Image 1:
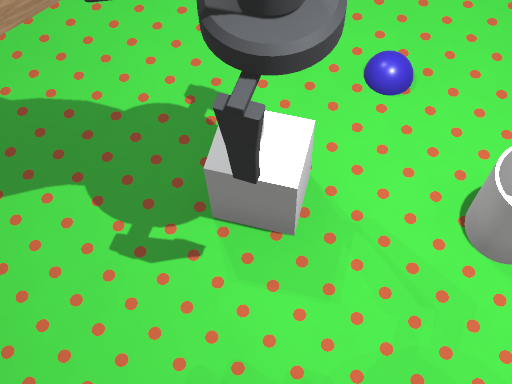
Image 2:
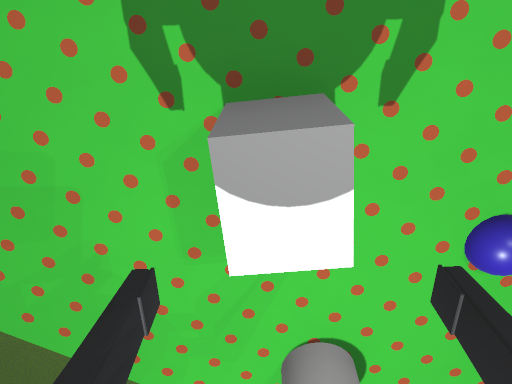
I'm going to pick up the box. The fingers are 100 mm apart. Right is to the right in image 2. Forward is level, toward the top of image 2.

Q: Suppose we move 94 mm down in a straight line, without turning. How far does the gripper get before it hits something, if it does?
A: All the way
